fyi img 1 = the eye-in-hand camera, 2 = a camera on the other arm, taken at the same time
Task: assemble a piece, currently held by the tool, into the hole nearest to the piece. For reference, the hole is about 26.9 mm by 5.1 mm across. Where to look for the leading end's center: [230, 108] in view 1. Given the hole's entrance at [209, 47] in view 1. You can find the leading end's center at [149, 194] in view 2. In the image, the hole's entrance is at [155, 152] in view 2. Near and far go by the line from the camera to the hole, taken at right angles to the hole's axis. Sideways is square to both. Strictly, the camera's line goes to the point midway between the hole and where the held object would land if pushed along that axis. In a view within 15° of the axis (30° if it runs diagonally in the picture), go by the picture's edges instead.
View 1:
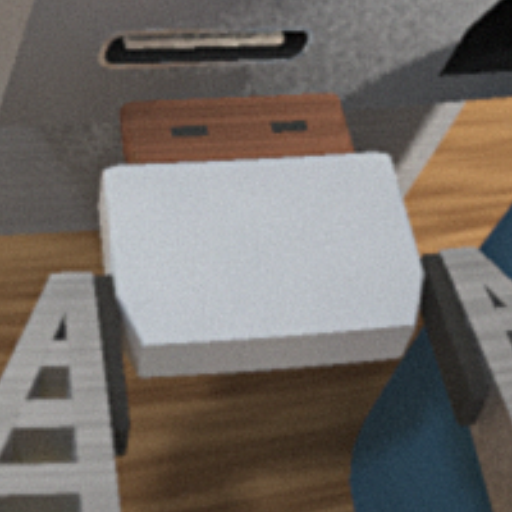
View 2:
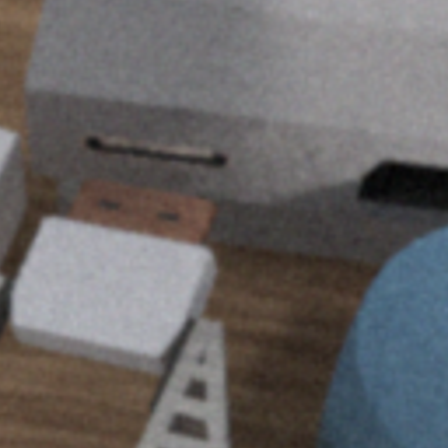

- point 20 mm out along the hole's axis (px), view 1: [265, 178]
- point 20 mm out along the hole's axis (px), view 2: [140, 244]
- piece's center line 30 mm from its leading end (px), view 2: [93, 333]
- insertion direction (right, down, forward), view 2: [0.17, -0.81, 0.55]
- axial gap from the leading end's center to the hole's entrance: 9 mm
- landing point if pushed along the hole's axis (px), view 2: [156, 155]
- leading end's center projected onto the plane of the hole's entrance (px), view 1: [207, 54]
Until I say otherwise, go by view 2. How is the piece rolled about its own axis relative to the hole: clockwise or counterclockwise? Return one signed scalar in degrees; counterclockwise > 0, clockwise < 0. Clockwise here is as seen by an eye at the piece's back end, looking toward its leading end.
12
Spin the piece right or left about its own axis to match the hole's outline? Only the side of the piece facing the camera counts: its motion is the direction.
right
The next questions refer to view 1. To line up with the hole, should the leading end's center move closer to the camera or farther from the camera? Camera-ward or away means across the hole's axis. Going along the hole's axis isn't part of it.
closer
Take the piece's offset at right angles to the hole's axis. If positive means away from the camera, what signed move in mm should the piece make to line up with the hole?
-1 mm
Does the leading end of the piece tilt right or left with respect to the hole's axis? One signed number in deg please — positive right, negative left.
9
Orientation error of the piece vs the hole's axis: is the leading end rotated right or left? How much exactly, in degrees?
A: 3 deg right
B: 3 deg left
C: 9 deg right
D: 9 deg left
C
